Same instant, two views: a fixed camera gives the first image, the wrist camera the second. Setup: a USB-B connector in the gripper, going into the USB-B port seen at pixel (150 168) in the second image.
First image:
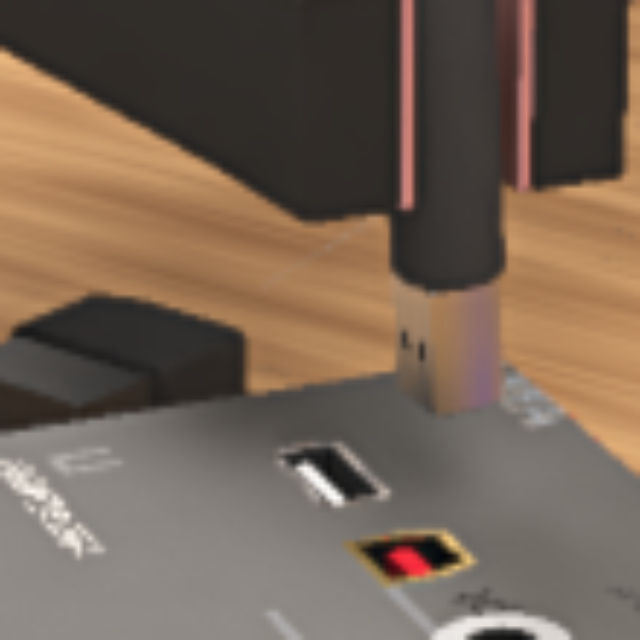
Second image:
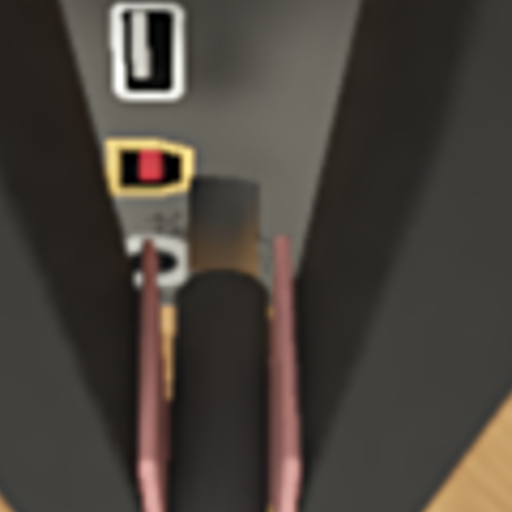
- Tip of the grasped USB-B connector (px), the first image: (453, 397)
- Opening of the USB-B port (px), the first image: (412, 556)
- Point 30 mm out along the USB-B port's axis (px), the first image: (409, 239)
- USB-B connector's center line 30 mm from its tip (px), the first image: (440, 79)
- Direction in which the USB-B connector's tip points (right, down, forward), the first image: [-0.01, 0.92, 0.38]
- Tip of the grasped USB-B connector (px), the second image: (224, 198)
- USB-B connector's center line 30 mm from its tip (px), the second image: (219, 454)
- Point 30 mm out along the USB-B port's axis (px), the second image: (147, 405)
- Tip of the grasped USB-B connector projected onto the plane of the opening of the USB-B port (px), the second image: (223, 117)
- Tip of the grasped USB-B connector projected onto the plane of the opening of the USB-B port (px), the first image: (454, 502)
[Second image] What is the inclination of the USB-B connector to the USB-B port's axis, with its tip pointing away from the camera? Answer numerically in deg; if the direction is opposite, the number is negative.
1.7
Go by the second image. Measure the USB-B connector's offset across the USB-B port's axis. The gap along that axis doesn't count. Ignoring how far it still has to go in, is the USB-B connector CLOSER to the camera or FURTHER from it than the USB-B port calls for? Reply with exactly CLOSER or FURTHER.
CLOSER
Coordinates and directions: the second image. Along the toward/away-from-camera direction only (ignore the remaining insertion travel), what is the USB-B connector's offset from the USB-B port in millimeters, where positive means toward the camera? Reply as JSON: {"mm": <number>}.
{"mm": 9.3}
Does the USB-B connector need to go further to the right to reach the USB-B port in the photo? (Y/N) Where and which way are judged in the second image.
N
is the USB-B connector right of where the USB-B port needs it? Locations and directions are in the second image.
yes
